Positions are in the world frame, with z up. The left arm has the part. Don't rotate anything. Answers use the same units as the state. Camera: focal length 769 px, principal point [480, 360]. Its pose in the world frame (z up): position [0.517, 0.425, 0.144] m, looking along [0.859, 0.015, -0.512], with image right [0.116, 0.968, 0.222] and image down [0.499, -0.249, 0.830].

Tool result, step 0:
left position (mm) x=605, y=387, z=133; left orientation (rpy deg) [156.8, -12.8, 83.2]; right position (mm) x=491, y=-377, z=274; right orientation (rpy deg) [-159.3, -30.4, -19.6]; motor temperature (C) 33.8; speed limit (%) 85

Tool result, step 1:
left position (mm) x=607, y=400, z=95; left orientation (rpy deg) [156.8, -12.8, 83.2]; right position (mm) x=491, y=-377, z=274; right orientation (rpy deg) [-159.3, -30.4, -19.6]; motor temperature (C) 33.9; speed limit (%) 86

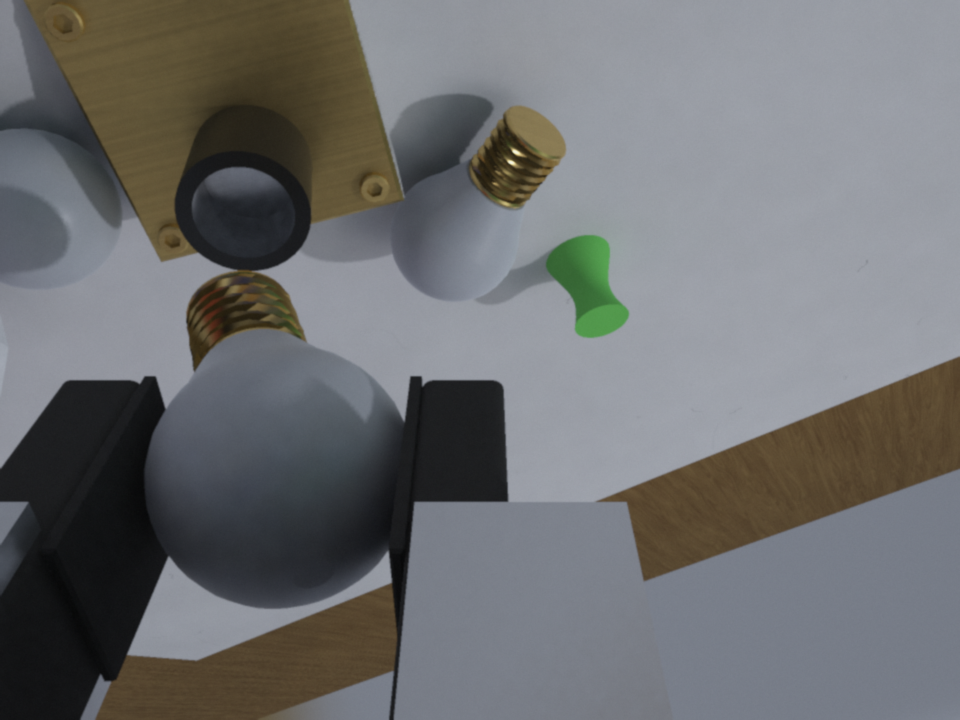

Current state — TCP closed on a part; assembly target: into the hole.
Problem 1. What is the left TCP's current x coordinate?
607 mm

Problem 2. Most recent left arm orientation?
[156.8, -12.8, 83.2]

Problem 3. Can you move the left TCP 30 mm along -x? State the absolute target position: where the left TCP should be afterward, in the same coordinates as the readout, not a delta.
x=577, y=400, z=95

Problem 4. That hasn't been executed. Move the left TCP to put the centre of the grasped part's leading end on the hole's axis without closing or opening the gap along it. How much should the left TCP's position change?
x=-4, y=0, z=-2

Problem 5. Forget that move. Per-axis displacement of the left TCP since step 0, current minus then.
x=2, y=13, z=-38
